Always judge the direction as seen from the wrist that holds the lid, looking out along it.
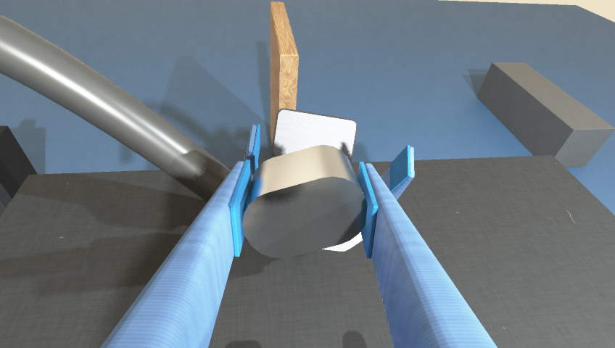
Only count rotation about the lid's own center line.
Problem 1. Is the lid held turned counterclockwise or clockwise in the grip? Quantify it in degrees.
Counterclockwise, 17°
